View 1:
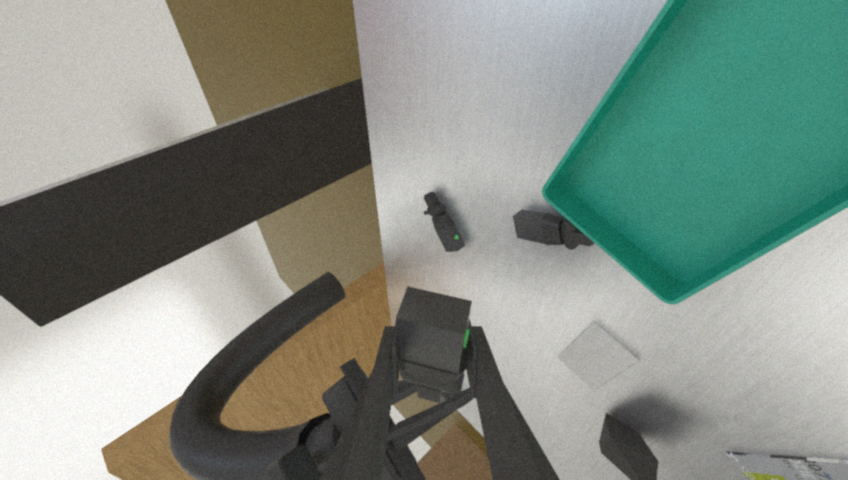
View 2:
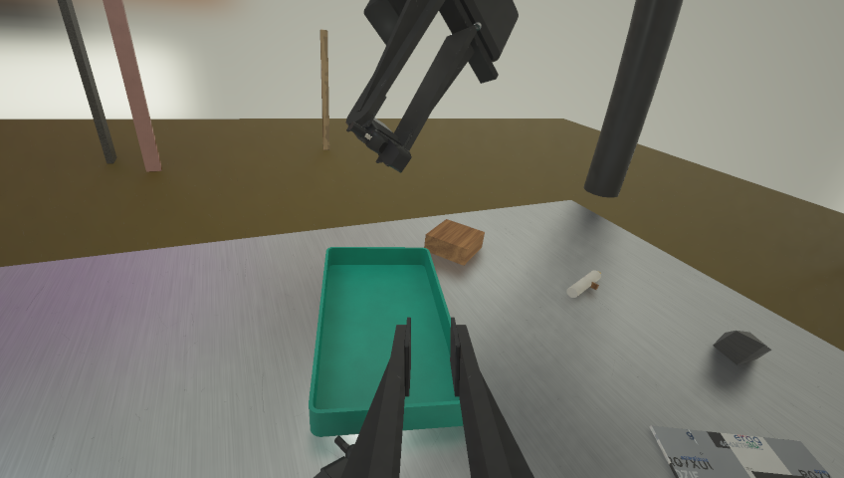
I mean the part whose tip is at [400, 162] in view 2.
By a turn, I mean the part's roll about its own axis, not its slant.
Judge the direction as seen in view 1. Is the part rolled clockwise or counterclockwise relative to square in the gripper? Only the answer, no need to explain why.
clockwise
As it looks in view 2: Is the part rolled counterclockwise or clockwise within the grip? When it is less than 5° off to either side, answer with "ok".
counterclockwise
